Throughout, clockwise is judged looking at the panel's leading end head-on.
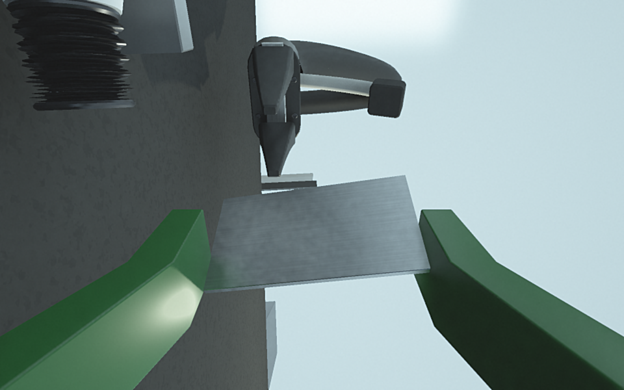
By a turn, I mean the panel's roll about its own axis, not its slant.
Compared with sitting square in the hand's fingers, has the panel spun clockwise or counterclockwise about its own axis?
clockwise
